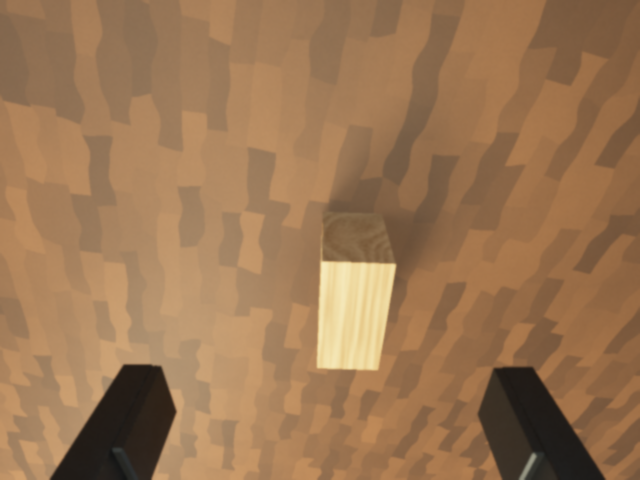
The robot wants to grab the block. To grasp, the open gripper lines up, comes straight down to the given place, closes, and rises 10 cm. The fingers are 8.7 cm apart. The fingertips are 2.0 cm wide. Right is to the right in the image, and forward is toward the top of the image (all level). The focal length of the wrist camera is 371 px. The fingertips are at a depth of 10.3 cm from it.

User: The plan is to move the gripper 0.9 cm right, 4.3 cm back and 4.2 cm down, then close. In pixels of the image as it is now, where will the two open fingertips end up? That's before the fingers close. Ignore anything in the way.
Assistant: [245, 368] and [446, 369]

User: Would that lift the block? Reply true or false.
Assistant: false
